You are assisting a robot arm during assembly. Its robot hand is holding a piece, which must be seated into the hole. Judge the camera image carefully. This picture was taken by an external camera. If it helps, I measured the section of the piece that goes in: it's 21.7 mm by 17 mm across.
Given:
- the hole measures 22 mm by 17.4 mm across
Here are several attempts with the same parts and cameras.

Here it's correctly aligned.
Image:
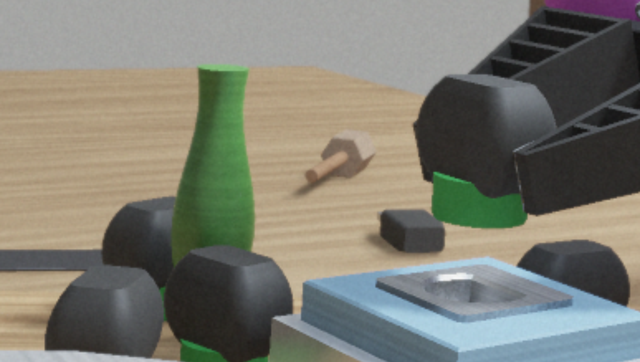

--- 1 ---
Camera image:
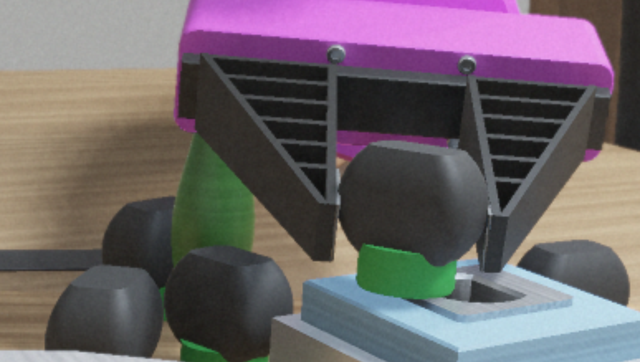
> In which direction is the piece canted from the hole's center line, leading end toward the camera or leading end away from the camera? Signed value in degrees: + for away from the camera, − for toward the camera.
-2
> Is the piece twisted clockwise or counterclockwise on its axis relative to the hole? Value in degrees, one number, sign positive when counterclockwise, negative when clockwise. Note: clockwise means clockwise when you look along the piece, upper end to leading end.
+28
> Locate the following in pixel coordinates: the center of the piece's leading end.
(404, 287)
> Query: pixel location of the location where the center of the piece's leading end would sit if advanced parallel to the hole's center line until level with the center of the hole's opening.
(404, 289)
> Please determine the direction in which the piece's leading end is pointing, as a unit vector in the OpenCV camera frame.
[-0.10, 1.00, 0.02]
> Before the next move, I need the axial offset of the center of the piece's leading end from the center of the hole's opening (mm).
0.5 mm

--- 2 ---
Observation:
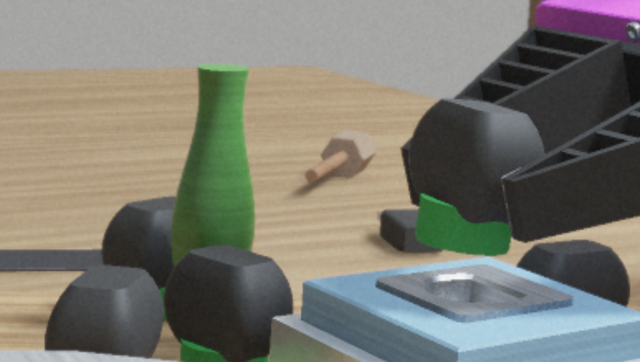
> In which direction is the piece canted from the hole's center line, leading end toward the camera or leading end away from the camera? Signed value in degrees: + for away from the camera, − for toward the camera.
-2
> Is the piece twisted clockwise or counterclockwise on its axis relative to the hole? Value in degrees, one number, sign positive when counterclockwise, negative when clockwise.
-6
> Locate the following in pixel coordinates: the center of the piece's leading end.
(463, 244)
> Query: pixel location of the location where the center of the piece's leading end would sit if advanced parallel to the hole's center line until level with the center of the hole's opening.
(459, 289)
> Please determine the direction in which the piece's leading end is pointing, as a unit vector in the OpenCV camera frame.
[-0.15, 0.99, 0.02]
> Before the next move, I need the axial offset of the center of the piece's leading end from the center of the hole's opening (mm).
10.2 mm

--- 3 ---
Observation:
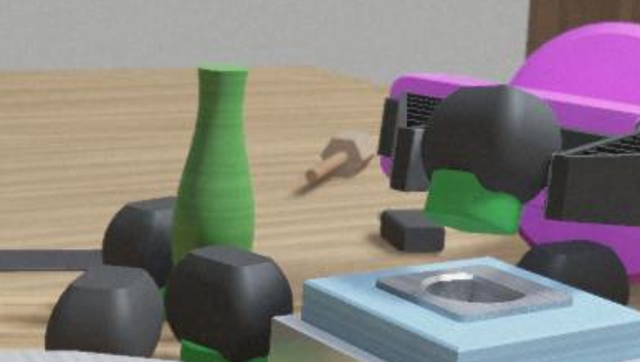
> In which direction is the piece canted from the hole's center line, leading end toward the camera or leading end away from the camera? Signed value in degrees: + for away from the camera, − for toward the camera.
-21
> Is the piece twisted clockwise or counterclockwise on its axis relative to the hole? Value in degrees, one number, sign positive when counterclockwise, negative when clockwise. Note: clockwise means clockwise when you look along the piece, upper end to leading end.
0
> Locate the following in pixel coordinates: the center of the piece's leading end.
(469, 226)
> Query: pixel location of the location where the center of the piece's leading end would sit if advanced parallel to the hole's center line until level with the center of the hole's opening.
(465, 289)
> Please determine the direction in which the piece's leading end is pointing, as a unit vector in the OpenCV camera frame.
[-0.24, 0.92, -0.30]
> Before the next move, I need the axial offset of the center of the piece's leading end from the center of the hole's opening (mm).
14.1 mm

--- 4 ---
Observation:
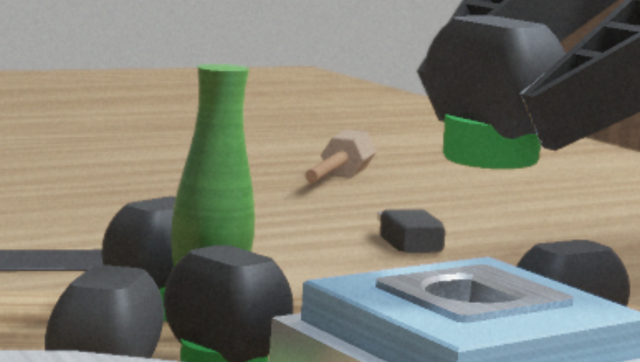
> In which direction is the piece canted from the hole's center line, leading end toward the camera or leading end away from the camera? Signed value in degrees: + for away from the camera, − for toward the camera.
+2
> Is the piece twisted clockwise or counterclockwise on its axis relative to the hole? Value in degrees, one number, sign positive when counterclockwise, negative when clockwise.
+8
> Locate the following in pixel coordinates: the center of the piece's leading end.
(491, 159)
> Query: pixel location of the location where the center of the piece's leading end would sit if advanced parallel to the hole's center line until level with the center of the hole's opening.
(481, 286)
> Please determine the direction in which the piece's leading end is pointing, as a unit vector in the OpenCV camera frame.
[-0.06, 0.99, 0.10]
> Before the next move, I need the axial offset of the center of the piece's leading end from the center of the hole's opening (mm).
28.9 mm

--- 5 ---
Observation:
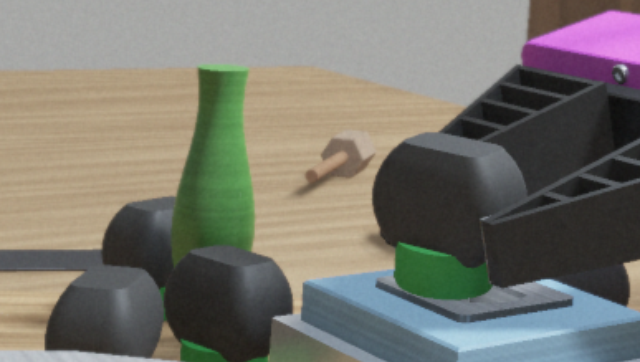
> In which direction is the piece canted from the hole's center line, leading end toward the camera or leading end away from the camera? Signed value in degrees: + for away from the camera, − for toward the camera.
+5
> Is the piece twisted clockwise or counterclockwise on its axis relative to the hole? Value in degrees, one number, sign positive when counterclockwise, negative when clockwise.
+21
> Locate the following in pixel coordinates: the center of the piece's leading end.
(443, 282)
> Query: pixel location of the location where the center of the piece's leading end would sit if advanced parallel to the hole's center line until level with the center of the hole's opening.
(442, 297)
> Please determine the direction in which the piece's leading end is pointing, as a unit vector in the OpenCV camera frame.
[-0.07, 0.99, 0.15]
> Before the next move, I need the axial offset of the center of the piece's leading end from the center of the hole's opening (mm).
3.3 mm

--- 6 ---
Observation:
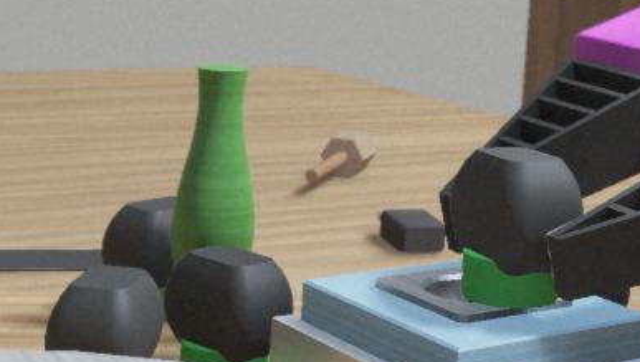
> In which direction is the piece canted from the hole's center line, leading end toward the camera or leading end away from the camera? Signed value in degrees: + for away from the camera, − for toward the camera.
-2
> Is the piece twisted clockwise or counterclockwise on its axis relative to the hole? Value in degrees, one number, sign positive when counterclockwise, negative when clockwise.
-13
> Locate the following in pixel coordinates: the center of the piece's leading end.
(511, 296)
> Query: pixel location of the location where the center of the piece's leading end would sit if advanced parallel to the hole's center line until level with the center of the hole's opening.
(510, 304)
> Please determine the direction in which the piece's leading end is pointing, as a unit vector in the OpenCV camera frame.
[-0.05, 1.00, 0.03]
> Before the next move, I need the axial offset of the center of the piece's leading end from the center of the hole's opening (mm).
1.8 mm

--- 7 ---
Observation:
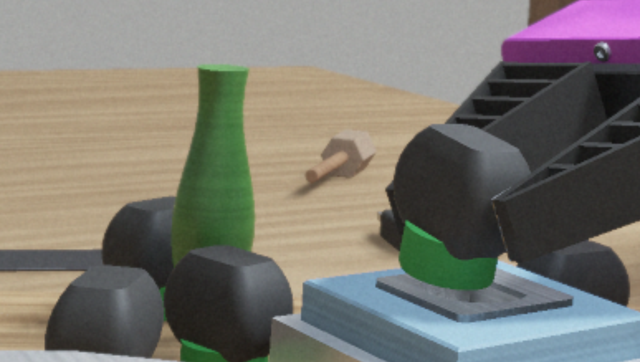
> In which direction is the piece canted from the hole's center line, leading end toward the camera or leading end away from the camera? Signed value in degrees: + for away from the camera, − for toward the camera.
+4
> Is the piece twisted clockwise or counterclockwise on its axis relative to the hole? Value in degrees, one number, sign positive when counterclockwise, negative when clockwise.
-1
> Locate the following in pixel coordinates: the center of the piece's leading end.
(446, 272)
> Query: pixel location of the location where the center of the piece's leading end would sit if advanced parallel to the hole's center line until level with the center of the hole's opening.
(444, 291)
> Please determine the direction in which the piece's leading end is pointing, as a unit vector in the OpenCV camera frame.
[-0.20, 0.97, 0.14]
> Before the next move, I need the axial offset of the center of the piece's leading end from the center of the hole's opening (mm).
4.4 mm
